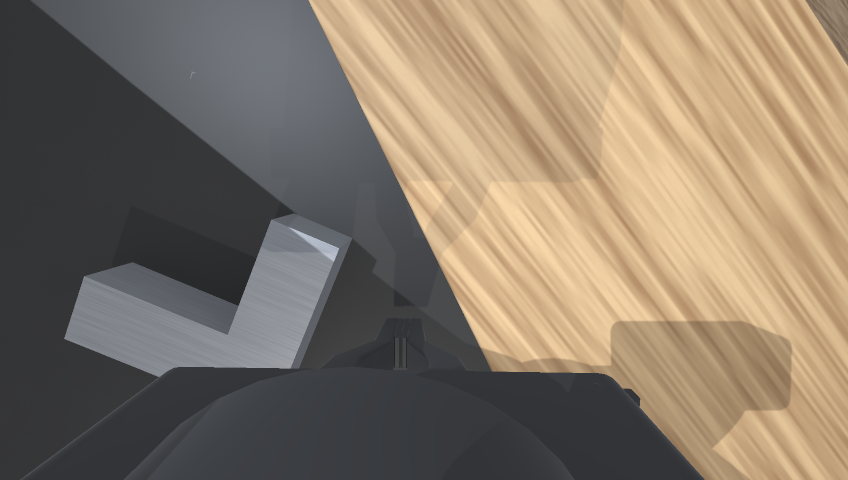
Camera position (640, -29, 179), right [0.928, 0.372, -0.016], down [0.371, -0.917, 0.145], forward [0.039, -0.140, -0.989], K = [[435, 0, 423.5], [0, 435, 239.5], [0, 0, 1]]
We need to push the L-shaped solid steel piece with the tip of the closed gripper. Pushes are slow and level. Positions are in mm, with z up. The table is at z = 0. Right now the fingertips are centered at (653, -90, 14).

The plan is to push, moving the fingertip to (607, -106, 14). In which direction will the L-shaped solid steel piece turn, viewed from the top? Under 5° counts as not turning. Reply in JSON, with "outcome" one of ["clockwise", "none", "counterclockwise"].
{"outcome": "none"}
